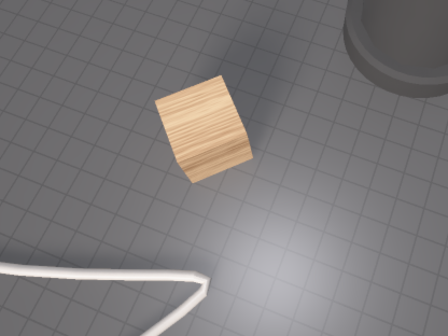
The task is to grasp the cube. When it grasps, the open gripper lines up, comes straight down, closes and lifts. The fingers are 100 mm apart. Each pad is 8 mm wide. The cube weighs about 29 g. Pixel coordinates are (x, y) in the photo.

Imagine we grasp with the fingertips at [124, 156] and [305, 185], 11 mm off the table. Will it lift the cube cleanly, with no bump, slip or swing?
No.
